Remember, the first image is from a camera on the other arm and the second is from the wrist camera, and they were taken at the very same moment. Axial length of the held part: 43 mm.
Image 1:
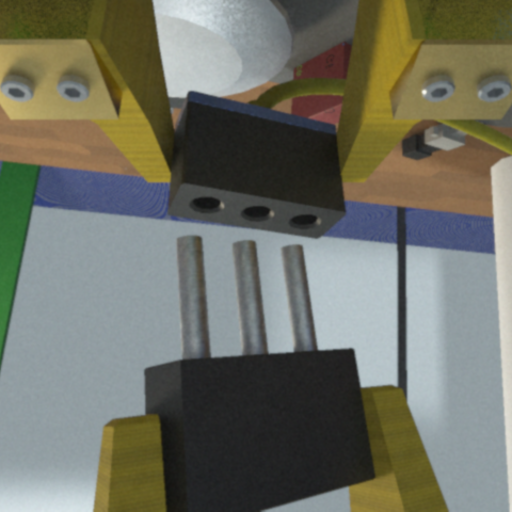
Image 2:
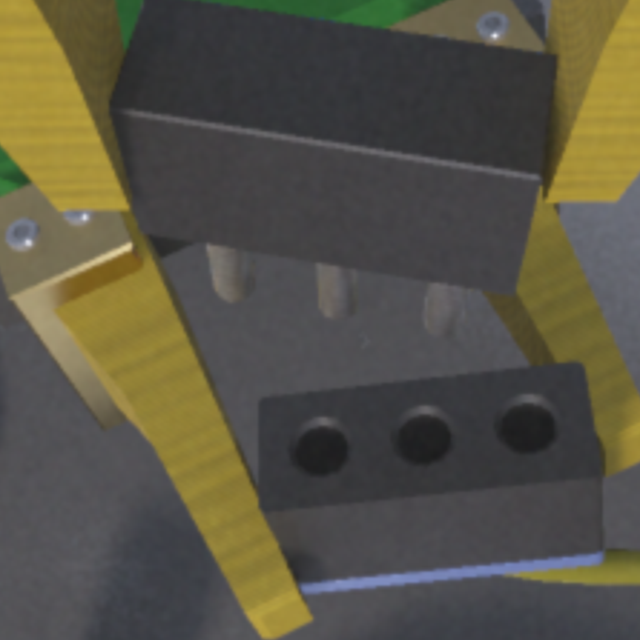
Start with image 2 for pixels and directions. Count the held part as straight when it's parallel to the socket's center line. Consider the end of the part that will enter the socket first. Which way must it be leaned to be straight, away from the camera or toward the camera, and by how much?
Toward the camera, 8°

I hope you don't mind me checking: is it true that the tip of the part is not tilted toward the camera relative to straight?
Yes

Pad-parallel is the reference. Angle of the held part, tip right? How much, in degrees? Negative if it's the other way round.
0

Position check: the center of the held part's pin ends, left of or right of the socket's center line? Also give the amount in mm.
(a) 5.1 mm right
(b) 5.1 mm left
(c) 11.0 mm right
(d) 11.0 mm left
b

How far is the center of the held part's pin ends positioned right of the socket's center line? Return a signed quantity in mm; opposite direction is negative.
-5.1

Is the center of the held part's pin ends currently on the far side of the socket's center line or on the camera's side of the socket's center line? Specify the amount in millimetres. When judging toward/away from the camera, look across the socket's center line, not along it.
far side, 12.1 mm

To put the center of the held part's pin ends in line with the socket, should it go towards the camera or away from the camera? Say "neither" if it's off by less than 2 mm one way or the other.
towards

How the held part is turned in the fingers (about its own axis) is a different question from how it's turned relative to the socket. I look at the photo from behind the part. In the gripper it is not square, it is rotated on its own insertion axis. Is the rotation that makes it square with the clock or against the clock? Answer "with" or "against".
against

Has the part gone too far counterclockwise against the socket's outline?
No

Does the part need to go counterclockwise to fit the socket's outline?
Yes

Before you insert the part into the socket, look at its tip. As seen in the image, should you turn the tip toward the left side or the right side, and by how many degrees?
The right side, 7 degrees

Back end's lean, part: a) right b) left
a
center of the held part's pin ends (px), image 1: (243, 243)
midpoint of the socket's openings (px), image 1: (257, 213)
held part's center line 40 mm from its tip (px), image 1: (268, 476)
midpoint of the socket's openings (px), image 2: (423, 435)
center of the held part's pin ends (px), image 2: (339, 301)
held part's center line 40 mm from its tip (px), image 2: (335, 101)
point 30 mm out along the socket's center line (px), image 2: (388, 297)
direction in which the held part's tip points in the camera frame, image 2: [0.00, 0.50, 0.87]
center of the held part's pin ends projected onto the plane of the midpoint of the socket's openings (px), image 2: (357, 360)
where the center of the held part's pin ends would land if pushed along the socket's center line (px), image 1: (243, 184)

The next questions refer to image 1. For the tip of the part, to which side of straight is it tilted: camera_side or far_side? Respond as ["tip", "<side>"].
["tip", "camera_side"]
